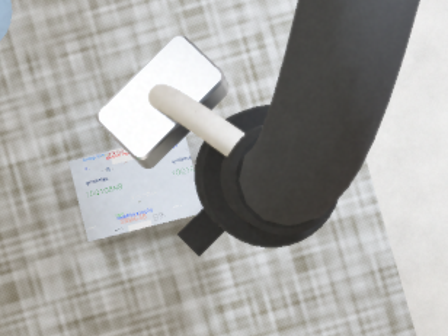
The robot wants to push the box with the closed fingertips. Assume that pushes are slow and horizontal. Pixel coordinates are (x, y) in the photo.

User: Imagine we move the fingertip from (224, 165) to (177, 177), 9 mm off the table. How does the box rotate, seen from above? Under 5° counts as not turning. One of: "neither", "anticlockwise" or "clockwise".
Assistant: neither
